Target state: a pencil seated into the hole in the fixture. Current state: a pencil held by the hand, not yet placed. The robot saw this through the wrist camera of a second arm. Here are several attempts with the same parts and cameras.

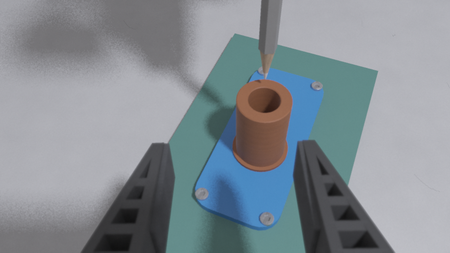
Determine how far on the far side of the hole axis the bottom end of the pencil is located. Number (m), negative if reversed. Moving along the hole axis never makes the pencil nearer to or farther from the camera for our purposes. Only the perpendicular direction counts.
0.0085
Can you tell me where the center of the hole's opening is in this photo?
(264, 99)
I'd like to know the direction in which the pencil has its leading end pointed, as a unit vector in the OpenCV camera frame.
[0.03, 0.57, 0.82]

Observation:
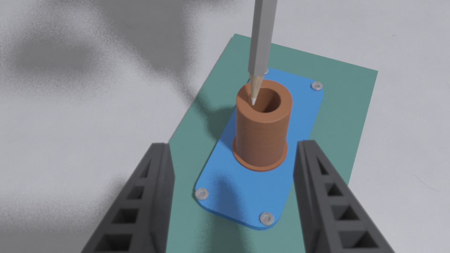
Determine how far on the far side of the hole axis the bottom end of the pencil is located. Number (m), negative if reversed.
-0.0045
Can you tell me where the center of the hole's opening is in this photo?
(264, 99)
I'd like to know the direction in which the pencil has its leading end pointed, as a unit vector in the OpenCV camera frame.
[-0.04, 0.68, 0.73]

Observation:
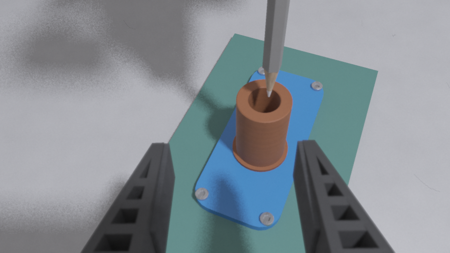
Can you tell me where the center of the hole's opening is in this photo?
(264, 99)
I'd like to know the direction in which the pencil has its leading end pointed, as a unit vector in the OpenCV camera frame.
[0.02, 0.58, 0.81]

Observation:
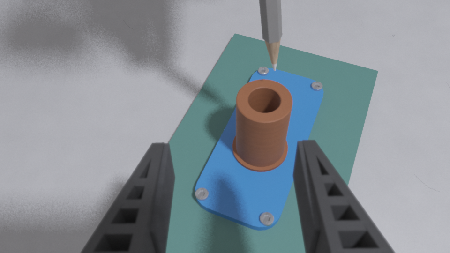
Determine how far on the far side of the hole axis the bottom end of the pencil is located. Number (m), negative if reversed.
0.0073
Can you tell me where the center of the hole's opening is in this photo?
(264, 99)
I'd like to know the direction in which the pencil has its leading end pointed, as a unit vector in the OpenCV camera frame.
[0.15, 0.59, 0.80]

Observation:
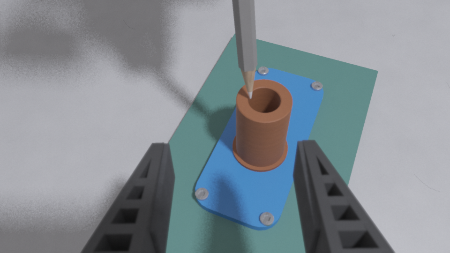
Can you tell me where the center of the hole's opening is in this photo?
(264, 99)
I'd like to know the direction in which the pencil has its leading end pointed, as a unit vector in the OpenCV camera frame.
[0.10, 0.66, 0.75]

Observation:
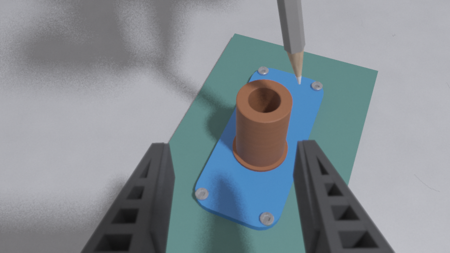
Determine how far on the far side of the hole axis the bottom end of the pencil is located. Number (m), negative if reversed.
-0.0034
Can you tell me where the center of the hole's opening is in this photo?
(264, 99)
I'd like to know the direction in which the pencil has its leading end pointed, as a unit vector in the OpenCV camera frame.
[0.23, 0.64, 0.74]

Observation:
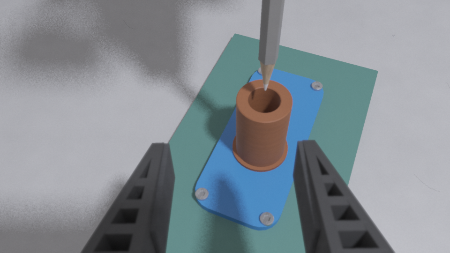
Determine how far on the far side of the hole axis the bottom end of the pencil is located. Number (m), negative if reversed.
0.0000
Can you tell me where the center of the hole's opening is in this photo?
(264, 99)
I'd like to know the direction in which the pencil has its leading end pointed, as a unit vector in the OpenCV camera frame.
[0.02, 0.58, 0.81]

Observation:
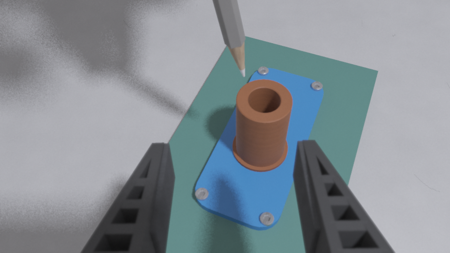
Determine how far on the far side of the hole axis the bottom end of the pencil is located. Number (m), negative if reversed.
-0.0043
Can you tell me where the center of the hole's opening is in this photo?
(264, 99)
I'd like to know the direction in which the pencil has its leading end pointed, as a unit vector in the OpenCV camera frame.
[0.21, 0.58, 0.79]
